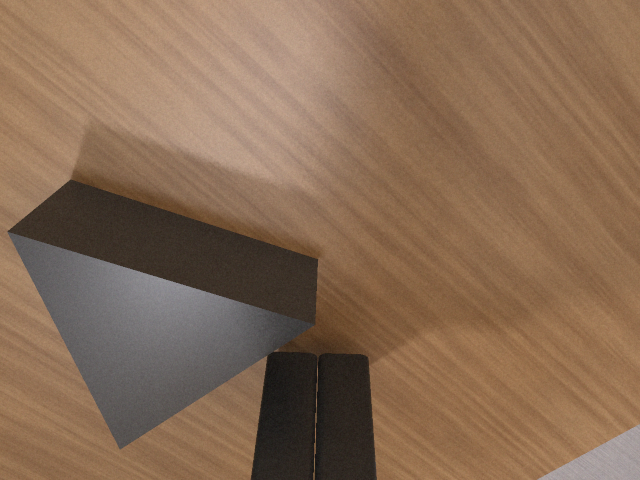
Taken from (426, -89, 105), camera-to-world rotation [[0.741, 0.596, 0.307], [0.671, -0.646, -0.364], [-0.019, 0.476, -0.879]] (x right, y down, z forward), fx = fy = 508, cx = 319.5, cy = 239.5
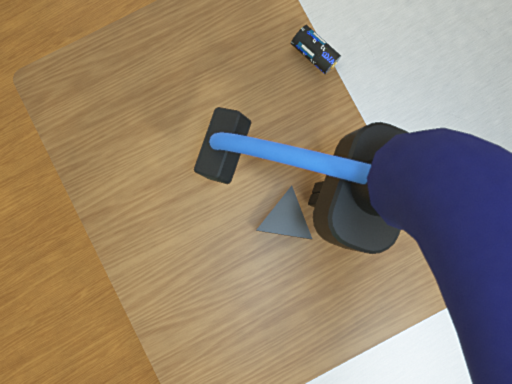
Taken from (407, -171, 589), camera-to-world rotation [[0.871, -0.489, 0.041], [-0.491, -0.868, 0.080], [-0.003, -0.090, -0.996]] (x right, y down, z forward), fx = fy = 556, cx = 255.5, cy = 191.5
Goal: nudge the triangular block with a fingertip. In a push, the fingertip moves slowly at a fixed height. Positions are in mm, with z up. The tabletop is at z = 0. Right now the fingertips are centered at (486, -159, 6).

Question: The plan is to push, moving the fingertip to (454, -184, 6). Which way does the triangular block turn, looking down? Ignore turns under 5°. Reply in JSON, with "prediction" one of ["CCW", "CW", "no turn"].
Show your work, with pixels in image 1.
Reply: The push goes from (317, 367) to (160, 356).
In image 1, it goes mostly left.
The center of mass is at (167, 308). Projected to the push's height, it's at (175, 290).
The push's line passes below the center of mass.
Pushing left, below the center of mass, turns it clockwise.
Answer: {"prediction": "CW"}

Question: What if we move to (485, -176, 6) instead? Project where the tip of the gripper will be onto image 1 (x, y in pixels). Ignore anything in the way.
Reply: (274, 400)
